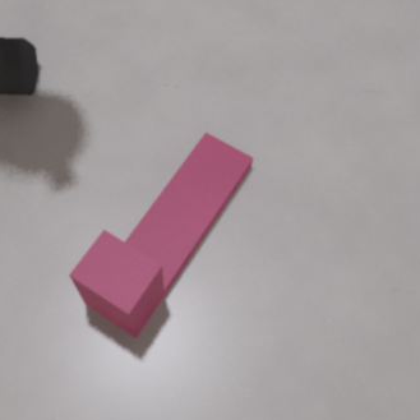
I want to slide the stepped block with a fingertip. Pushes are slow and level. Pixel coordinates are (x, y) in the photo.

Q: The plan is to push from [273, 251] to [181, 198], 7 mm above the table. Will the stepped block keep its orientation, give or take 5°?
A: No.
